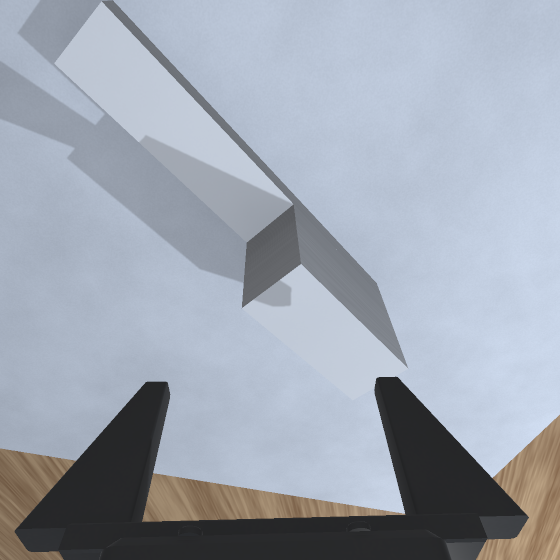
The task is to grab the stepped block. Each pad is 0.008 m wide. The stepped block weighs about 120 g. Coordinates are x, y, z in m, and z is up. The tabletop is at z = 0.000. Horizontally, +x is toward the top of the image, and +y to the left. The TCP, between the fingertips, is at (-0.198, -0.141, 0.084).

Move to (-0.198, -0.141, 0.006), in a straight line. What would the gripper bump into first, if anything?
The stepped block

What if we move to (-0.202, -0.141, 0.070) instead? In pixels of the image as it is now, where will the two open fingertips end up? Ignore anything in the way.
(178, 364) and (365, 360)

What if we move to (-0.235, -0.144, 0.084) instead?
(192, 458) and (371, 453)
